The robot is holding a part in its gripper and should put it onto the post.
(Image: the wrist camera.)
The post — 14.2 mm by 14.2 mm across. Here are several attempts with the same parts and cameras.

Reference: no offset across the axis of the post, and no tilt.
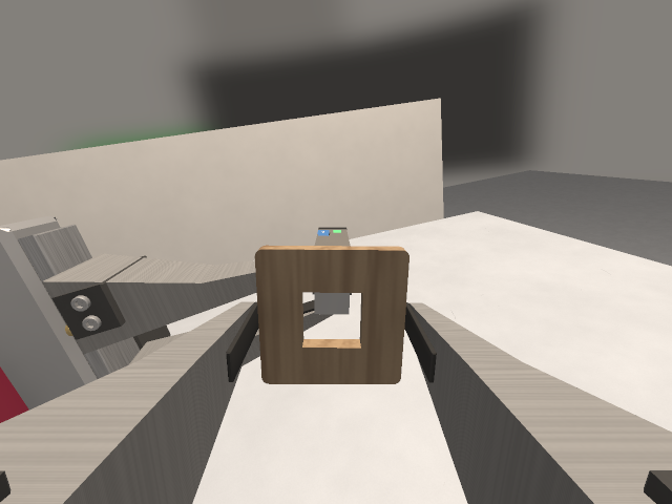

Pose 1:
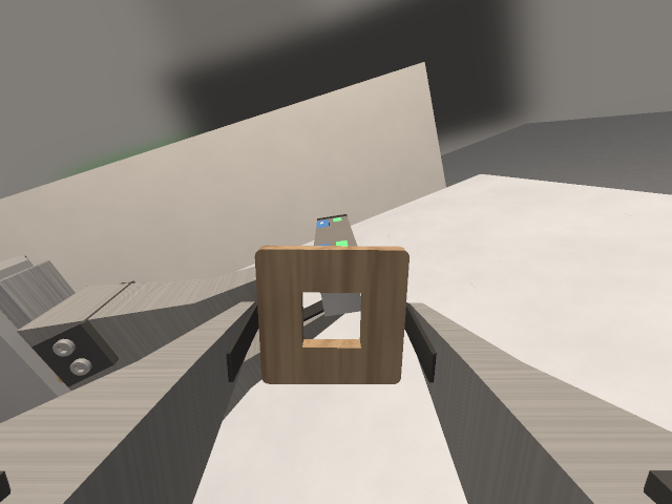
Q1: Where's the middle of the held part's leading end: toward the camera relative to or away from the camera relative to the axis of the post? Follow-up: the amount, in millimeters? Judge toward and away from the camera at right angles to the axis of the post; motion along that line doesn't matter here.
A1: away, 5.8 mm
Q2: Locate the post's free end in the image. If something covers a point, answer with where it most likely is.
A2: [341, 296]
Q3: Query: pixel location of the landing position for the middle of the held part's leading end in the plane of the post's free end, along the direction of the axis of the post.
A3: [331, 311]
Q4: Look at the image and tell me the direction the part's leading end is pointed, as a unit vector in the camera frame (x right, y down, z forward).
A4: [-0.01, -0.25, 0.97]
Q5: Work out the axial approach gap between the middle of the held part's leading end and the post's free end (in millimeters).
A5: 1.6 mm
